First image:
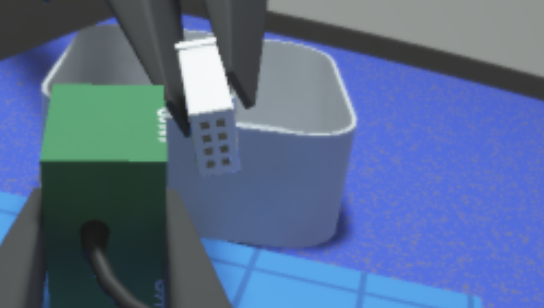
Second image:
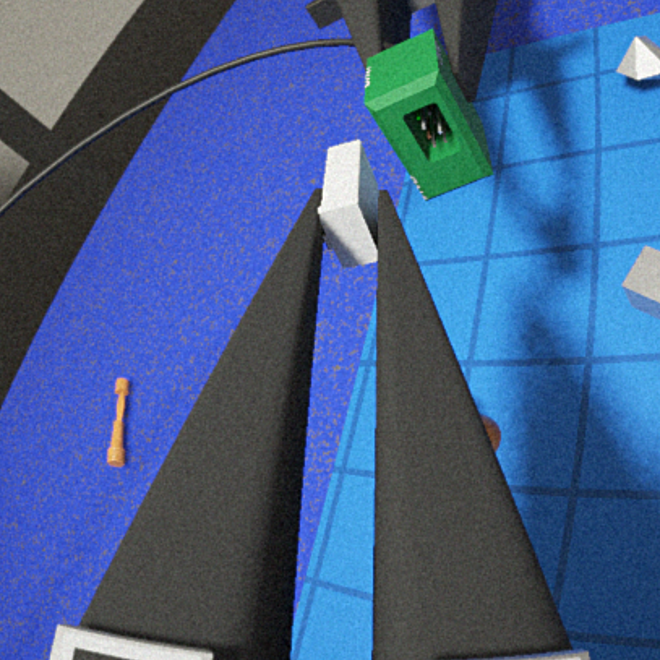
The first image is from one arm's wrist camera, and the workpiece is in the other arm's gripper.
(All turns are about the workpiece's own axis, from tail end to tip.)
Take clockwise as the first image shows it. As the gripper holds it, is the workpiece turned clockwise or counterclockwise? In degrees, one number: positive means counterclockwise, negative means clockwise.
-19
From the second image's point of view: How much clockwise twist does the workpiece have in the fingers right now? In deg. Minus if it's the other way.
-19
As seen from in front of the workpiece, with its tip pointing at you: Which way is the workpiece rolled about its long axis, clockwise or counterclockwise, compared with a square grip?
clockwise
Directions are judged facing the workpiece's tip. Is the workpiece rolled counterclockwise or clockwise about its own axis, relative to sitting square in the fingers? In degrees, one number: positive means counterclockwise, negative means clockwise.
-19
